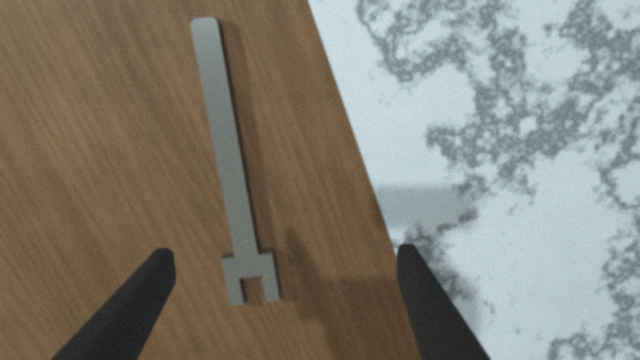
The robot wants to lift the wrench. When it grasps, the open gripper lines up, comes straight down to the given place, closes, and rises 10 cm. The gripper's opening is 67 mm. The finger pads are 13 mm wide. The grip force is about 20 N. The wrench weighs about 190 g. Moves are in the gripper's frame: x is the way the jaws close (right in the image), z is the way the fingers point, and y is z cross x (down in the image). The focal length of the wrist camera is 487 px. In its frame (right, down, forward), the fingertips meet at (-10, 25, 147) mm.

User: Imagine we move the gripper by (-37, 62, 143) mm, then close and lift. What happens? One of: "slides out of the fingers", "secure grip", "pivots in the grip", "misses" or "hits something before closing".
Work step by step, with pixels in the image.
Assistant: Open fingertips: (189, 248) and (297, 246)
Their height above the table: 5 mm
Way in: clear.
The fingers overlap it by 3 mm from their tips.
Width at the pads: 30 mm
Once gripped, the pads press on it head-on.
Weight: about 190 g
Center of mass: (234, 184), 43 mm horizontally from the middle of where it's gripped
The pads can hold that.
Answer: secure grip
